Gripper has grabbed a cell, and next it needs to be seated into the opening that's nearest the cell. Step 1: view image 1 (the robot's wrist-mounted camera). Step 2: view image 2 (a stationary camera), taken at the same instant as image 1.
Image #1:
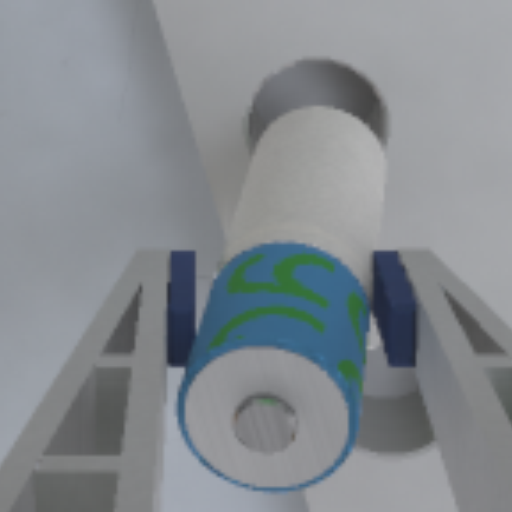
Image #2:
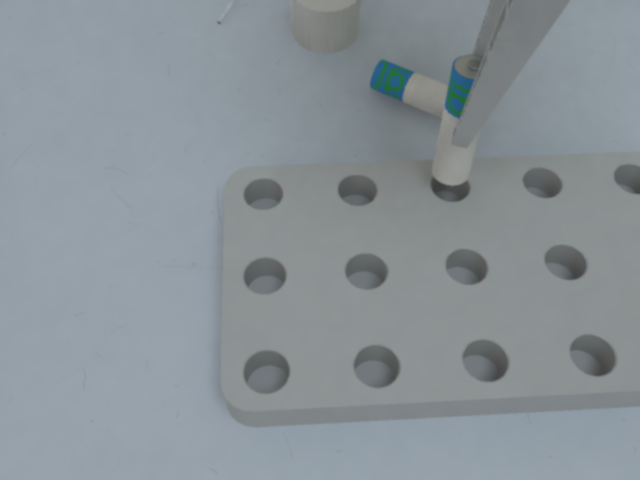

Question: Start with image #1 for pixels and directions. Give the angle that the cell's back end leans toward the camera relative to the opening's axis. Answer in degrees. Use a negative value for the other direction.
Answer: -1
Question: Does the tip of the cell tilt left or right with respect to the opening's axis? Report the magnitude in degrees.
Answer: right, 6°
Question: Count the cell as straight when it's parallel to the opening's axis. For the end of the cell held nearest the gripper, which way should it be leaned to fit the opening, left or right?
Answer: right
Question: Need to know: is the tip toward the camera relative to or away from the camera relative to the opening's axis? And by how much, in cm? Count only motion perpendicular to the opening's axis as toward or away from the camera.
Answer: away, 0.2 cm
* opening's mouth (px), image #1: (316, 126)
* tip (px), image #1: (319, 166)
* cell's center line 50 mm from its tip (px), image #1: (266, 419)
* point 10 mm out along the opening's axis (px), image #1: (317, 159)
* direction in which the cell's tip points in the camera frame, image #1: [0.16, -0.38, 0.91]
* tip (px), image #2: (450, 172)
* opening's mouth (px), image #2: (450, 185)
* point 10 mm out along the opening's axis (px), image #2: (455, 169)
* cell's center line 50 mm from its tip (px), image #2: (474, 66)
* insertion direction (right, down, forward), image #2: [-0.01, 0.54, 0.84]
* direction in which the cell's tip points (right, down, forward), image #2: [-0.01, 0.63, 0.78]
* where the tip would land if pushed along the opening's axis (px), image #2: (446, 185)
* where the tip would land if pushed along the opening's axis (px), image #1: (318, 139)
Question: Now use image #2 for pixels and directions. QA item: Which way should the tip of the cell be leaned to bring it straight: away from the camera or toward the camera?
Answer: The tip should be leaned 6° away from the camera.
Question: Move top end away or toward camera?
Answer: toward
